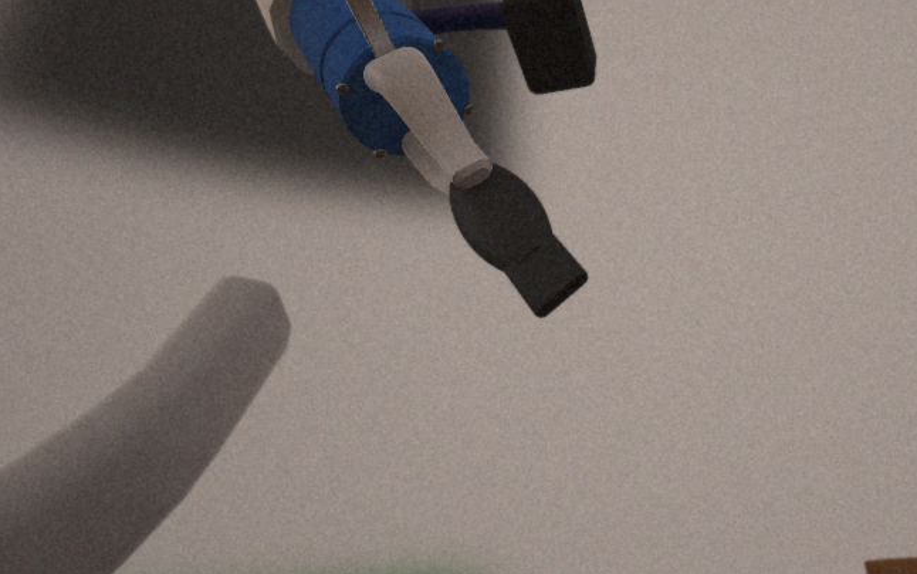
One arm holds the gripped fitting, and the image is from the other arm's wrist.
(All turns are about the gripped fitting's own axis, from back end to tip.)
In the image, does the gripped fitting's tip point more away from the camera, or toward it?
Toward
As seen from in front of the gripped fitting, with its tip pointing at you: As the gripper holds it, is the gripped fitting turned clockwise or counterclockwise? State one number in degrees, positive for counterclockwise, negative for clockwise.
12.6
